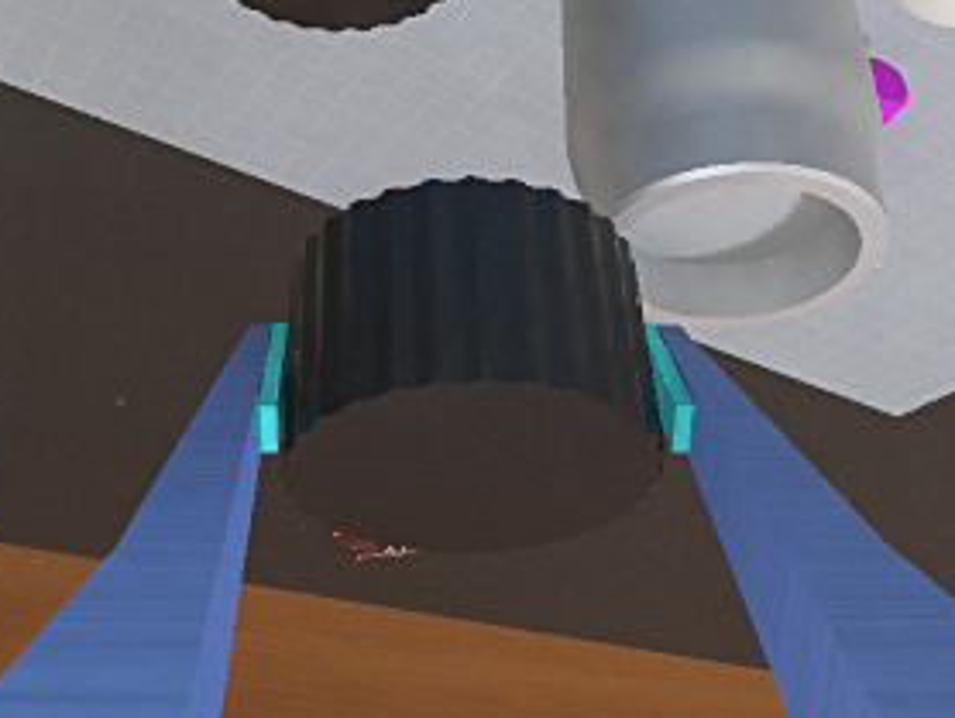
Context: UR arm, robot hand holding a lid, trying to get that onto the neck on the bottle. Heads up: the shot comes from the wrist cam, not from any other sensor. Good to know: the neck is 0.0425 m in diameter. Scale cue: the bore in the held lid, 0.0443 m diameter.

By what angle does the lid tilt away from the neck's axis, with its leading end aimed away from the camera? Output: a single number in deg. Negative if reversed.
2
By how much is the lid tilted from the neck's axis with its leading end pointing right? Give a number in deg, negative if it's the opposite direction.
-4
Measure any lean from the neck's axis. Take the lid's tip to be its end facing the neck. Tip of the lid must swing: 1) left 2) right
2
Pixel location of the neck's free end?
(734, 257)
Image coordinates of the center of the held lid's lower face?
(462, 285)
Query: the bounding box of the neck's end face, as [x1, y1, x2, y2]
[592, 172, 884, 328]
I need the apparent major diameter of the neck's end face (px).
293 px
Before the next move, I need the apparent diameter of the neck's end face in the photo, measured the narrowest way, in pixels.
153 px
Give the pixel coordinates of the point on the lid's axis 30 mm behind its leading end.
(472, 474)
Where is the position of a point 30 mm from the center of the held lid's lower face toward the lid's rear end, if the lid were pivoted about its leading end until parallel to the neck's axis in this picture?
(457, 478)
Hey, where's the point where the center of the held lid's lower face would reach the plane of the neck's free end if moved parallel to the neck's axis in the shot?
(462, 261)
